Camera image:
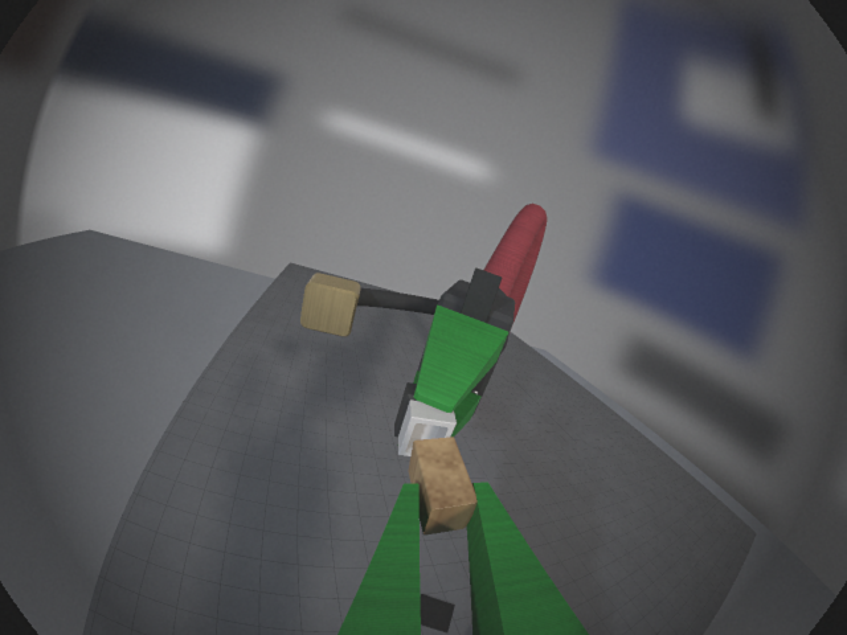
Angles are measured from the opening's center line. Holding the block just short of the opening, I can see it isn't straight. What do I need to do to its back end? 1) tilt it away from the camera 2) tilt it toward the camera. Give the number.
2

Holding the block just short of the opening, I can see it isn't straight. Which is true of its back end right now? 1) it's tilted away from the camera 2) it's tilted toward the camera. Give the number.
1

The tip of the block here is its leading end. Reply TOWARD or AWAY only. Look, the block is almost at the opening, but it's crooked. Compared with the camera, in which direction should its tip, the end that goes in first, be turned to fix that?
AWAY

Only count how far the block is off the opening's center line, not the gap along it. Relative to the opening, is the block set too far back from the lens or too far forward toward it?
Too far forward toward the lens, 18.6 mm.

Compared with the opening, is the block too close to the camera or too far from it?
Too close

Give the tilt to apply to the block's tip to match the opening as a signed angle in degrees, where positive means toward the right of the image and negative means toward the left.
+8°

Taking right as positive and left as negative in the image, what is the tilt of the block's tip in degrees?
-8°

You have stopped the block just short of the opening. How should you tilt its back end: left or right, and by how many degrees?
Left, 8°

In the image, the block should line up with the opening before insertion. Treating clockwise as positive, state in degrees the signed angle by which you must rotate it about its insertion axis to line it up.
+9°

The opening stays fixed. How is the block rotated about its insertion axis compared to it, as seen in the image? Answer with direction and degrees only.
counterclockwise 9 degrees

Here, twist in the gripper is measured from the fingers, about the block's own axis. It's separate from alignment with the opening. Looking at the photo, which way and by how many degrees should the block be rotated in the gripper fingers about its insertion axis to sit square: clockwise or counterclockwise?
counterclockwise, 6°
